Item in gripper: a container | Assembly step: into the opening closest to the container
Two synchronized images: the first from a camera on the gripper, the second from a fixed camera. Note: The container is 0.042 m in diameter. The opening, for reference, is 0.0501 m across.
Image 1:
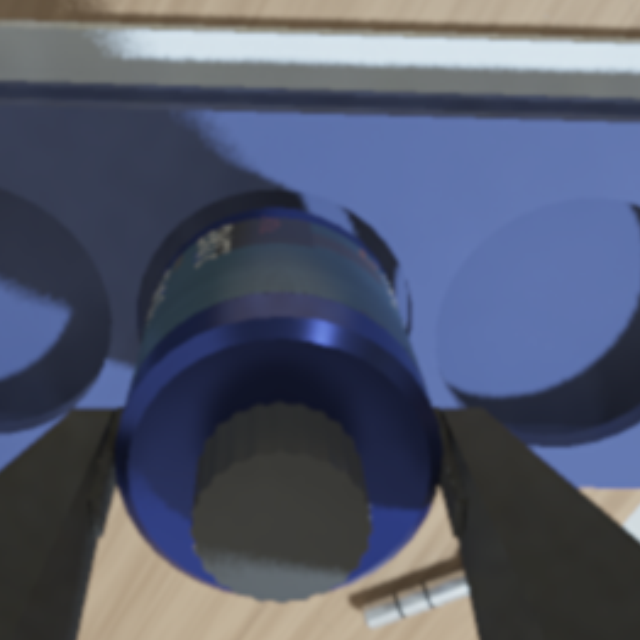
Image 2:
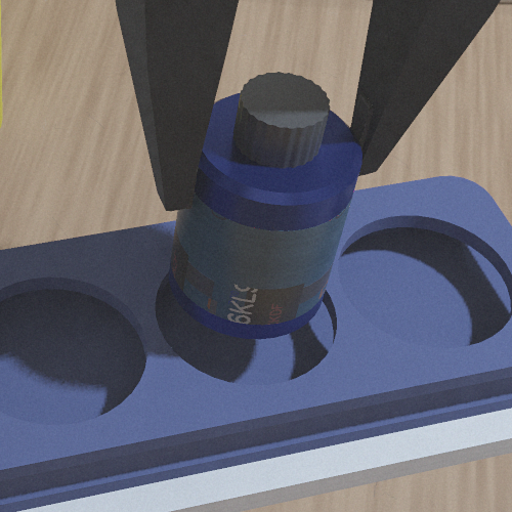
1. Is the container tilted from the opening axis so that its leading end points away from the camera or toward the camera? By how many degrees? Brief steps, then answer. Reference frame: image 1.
If it were straight, the container would be seen about 24° from end-on
It's seen about 22° from end-on
Its tail end leans 24 - 22 = 2° toward the camera, so its leading end points away from the camera
Answer: 2° away
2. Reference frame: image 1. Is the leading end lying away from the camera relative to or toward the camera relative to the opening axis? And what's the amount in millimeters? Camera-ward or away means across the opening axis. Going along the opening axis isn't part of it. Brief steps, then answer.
Image 1: leading end at (273, 323), opening at (274, 323)
Image 2: leading end at (244, 285), opening at (245, 311)
Let g be the gap along the axis, d the offset away from image 1's camera, and s the offset to the right in image 1
s ≈ -0.1 mm
In image 1 it looks -0.1 mm out along the axis: 0.41 g + 0.91 d = -0.1
In image 2 it looks 7.0 mm out along the axis: 0.66 g - 0.65 d + 0.38 s = 7.0
Solving: g = 7.3 mm, d = -3.4 mm
Answer: 3.4 mm toward
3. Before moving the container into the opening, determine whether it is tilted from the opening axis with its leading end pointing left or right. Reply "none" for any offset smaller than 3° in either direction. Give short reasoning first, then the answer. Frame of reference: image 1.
Leading end at (273, 323)
50 mm back along its center line: (279, 471)
If it were straight, that would be at (272, 481)
The difference has a component of 6.8 px right
At about 7.84 px/mm, that's 6.8 / 7.84 = 0.9 mm
Its tail end leans asin(0.9 / 50) = 1° that way, so its leading end points left
Answer: none
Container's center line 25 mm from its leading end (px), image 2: (259, 218)
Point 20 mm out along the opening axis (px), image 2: (256, 263)
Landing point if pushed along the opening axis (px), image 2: (241, 302)
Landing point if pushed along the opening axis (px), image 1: (273, 306)
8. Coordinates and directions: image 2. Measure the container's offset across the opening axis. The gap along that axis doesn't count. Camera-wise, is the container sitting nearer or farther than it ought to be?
farther
